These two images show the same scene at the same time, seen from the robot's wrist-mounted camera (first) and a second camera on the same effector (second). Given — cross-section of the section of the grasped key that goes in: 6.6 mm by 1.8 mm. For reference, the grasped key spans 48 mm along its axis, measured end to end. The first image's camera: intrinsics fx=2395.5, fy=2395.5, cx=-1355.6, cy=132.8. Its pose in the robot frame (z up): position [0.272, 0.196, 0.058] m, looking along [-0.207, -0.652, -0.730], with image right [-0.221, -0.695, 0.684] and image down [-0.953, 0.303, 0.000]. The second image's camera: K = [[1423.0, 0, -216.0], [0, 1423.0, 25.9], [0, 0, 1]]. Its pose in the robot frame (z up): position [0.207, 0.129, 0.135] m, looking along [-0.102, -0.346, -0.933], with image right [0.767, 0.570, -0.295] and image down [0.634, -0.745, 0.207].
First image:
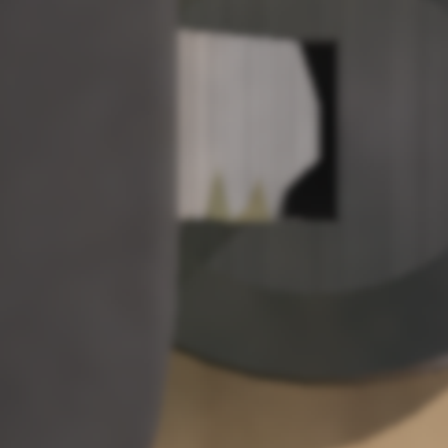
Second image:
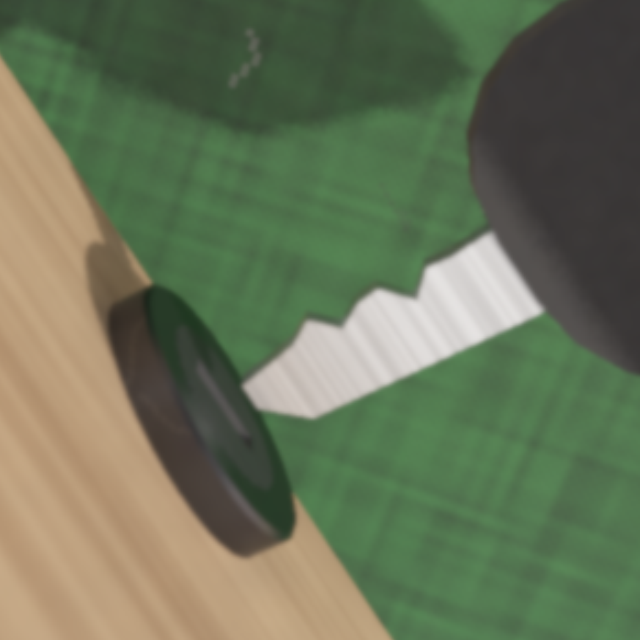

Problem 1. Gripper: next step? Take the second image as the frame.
It's lined up and straight, so push it straight in.
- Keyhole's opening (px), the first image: x=304, y=130
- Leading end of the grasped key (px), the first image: x=288, y=131
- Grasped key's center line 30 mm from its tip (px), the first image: x=26, y=132
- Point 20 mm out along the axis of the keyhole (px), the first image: x=149, y=130
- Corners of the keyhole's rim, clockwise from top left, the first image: x=269, y=40, x=339, y=38, x=339, y=222, x=269, y=221
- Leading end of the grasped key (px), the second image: x=250, y=391
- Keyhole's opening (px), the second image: x=223, y=405
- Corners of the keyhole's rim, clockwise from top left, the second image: x=197, y=358, x=250, y=437, x=251, y=452, x=196, y=371
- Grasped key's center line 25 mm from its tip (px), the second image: x=586, y=230
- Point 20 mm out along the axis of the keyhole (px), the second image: x=484, y=281
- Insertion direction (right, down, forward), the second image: [-0.78, 0.52, 0.36]
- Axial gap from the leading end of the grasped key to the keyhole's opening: 0.0022 m
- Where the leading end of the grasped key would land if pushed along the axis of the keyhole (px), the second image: x=223, y=404
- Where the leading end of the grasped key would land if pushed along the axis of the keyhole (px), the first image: x=303, y=131
